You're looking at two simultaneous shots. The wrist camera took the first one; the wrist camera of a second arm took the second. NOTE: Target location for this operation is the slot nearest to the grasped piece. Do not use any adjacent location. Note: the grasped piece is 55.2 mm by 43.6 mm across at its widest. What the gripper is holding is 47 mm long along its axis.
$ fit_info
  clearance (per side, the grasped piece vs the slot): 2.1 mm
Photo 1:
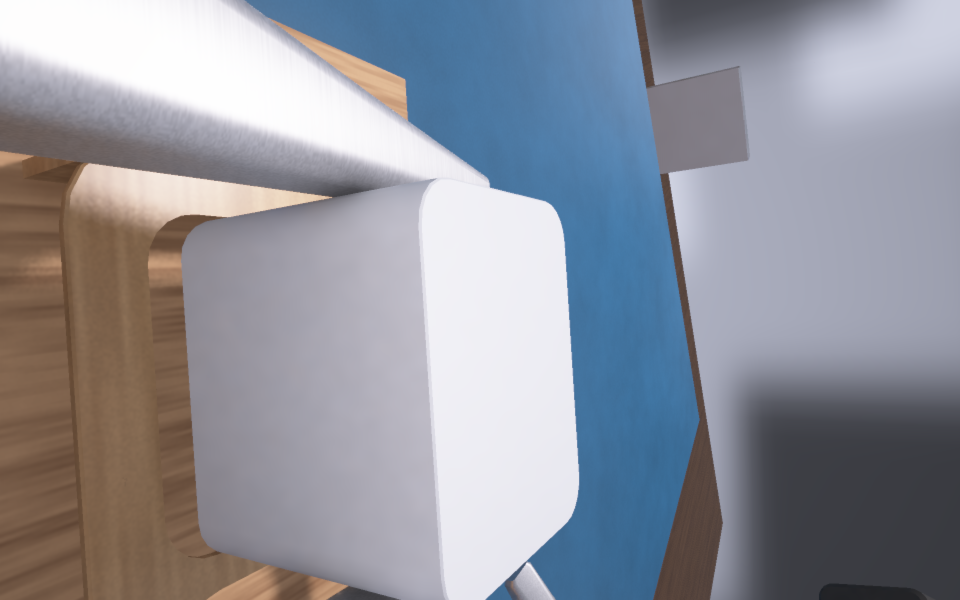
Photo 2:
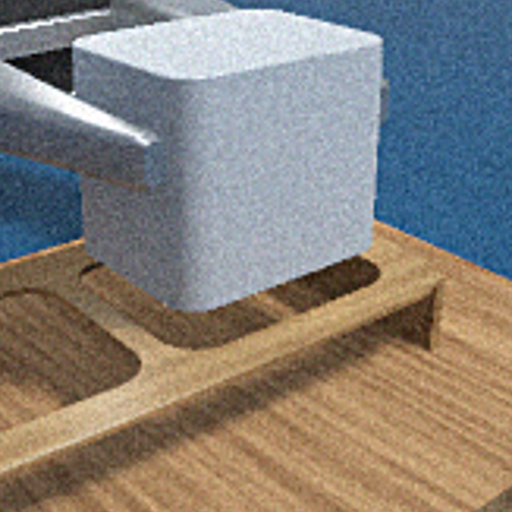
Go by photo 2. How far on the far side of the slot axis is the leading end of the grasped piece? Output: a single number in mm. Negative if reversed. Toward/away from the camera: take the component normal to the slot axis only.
0.8
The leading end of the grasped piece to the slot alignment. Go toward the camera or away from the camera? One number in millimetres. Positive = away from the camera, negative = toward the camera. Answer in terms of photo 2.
-0.8
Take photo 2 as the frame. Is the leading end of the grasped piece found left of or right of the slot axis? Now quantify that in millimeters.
Left, 0.4 mm
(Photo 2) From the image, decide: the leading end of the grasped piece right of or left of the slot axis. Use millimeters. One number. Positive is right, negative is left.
-0.4
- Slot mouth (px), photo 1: (276, 372)
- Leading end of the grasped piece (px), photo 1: (296, 372)
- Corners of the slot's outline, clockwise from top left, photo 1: (144, 209), (351, 228), (368, 485), (168, 577)
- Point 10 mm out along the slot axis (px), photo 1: (312, 372)
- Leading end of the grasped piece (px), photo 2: (228, 245)
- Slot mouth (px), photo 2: (230, 273)
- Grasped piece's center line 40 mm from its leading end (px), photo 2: (228, 70)
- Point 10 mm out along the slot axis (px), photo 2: (230, 232)
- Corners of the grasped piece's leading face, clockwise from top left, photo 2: (73, 245), (260, 188), (384, 245), (186, 320)
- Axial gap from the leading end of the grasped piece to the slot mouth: 6.6 mm
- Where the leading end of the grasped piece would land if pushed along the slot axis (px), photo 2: (228, 271)
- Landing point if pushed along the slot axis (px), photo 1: (272, 371)
